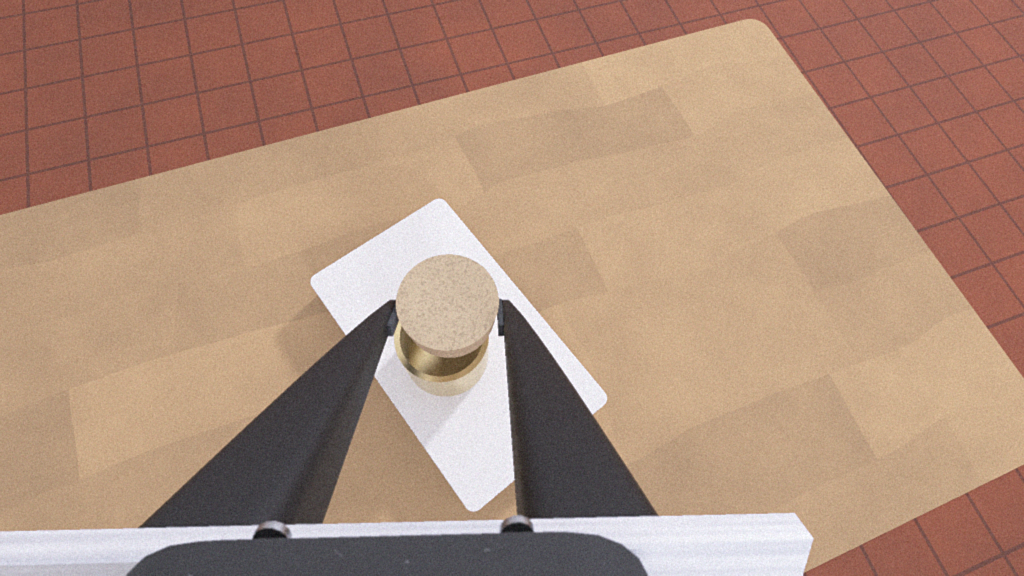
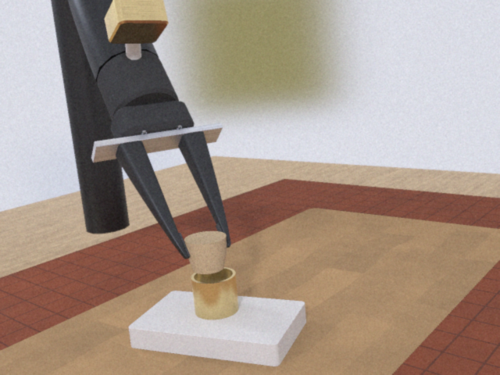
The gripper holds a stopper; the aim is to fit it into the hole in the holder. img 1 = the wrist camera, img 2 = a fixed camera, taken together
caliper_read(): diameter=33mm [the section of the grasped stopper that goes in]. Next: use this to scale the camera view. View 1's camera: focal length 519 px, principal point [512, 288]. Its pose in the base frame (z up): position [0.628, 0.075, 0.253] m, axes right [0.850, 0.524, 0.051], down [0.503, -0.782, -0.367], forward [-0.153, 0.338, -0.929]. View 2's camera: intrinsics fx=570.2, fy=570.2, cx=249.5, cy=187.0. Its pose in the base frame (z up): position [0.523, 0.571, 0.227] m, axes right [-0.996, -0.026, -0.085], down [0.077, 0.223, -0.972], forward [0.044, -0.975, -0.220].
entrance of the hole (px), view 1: [441, 335]
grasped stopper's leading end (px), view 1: [452, 324]
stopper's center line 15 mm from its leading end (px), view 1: [449, 312]
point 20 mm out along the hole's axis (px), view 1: [437, 319]
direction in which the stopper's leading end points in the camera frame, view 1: [-0.05, 0.37, 0.93]
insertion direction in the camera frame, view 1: [-0.05, 0.37, 0.93]
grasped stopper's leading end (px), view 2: [208, 268]
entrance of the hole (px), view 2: [213, 275]
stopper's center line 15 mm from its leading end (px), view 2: [206, 251]
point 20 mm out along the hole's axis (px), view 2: [210, 252]
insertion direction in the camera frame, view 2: [0.09, 0.97, 0.22]
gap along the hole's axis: 7.8 mm
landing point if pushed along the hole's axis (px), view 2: [209, 277]
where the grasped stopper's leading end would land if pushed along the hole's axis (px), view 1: [453, 330]

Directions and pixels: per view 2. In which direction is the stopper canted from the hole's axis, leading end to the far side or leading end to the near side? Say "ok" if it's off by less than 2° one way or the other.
ok

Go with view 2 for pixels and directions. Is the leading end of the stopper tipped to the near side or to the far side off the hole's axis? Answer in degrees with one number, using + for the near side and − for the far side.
0

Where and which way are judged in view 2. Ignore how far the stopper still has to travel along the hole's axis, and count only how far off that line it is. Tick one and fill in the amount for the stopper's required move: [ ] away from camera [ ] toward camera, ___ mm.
Away from camera, 3.7 mm

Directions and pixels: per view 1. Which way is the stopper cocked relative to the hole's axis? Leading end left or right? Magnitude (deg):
0°
